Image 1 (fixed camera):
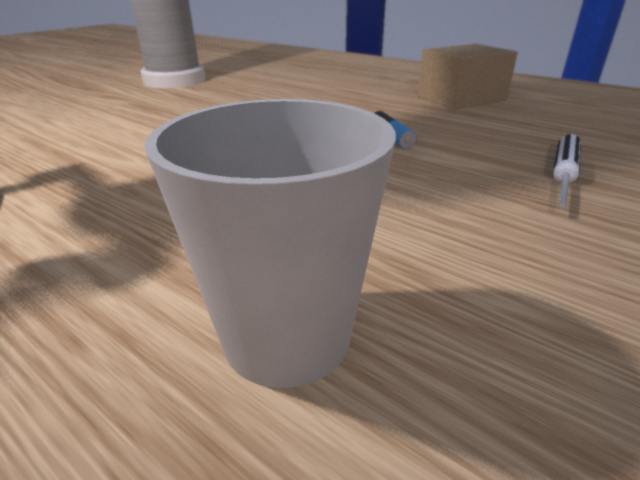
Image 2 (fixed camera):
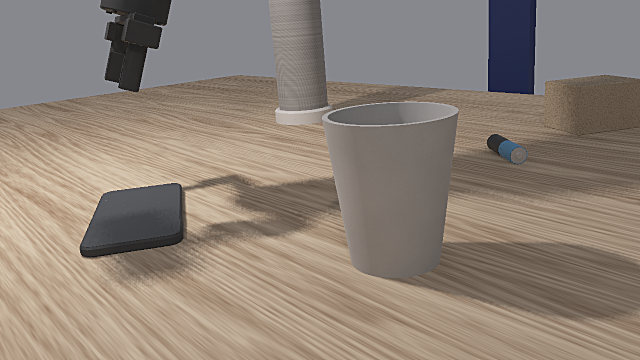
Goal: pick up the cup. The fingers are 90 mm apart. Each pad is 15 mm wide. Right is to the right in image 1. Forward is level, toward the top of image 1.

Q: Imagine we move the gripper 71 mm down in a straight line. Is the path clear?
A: Yes
